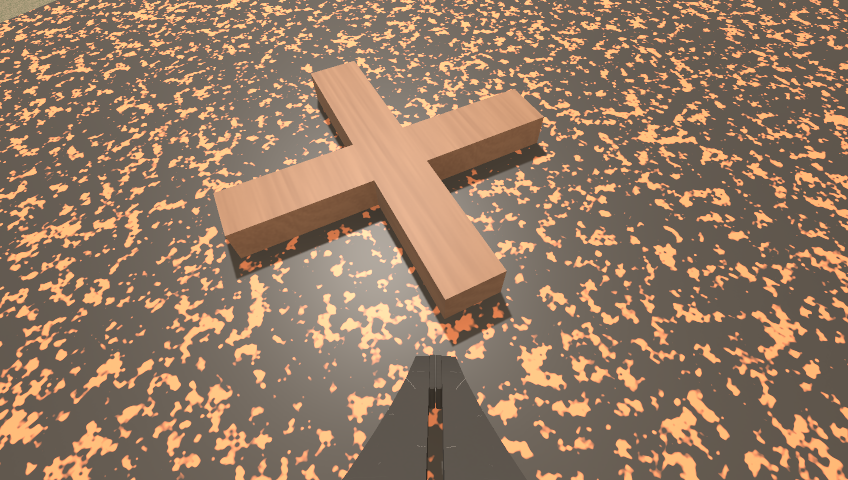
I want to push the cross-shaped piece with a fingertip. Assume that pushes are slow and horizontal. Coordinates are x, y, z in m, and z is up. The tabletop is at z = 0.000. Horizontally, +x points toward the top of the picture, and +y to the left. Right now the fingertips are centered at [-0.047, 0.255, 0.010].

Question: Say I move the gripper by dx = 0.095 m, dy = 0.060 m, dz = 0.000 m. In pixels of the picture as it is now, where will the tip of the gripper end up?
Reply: [308, 169]

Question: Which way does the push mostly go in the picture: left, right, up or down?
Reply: up

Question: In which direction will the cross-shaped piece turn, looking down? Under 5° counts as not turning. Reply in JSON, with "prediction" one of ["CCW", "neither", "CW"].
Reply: {"prediction": "CW"}

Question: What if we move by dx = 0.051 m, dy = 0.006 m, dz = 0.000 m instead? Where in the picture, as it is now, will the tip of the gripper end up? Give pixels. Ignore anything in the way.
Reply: [418, 242]

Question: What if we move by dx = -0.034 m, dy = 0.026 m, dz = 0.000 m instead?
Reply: [350, 475]

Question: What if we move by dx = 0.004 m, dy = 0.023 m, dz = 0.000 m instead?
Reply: [371, 353]

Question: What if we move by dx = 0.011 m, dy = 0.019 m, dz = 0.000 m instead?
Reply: [383, 334]

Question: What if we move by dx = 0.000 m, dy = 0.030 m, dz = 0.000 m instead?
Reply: [348, 364]

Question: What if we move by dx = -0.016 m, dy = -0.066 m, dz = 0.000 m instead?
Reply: [641, 413]

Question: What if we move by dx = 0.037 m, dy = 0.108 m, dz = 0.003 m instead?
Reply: [163, 271]
